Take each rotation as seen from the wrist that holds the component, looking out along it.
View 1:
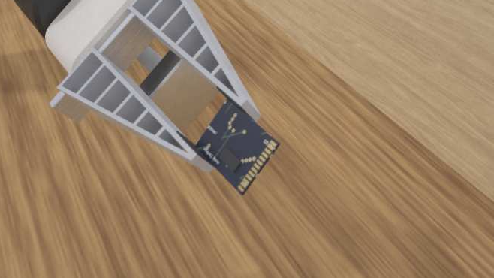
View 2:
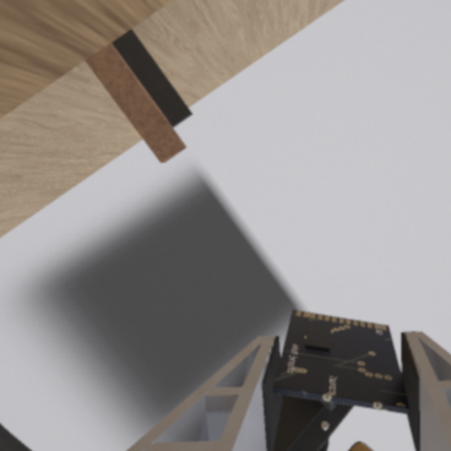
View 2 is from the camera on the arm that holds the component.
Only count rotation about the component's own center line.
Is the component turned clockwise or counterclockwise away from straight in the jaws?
clockwise
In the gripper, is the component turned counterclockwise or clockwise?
clockwise
